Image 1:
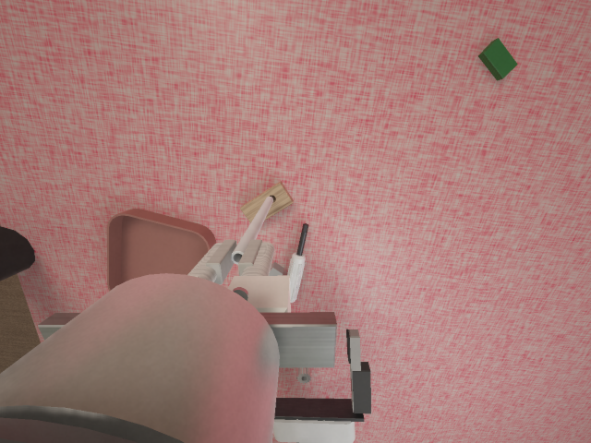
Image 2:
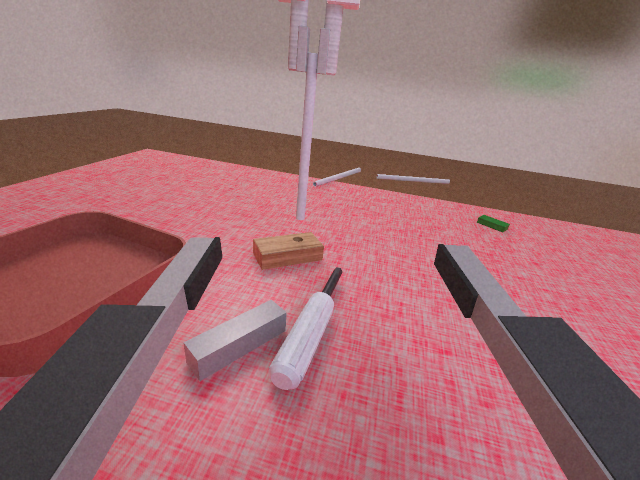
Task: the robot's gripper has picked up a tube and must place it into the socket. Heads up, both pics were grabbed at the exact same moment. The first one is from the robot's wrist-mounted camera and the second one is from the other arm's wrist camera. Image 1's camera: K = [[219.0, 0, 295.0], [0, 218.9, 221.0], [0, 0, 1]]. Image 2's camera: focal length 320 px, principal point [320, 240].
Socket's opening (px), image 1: [271, 199]
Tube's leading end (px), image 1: [269, 200]
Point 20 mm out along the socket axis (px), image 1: [269, 203]
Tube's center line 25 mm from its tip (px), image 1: [266, 205]
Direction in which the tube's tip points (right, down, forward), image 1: [0.01, -0.33, 0.95]
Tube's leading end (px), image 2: [300, 218]
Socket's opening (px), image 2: [298, 239]
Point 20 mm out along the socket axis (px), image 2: [299, 220]
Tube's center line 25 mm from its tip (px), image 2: [302, 193]
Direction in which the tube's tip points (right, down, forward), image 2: [-0.10, 0.88, 0.47]
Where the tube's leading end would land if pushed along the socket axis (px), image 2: [298, 237]
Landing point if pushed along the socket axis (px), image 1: [271, 196]
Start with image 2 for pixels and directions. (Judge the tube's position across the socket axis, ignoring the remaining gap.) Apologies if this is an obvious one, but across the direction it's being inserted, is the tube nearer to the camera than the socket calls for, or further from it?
further
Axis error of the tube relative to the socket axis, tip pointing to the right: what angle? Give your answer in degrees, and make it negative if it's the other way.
0
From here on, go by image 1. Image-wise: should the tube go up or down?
Down
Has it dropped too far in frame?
No
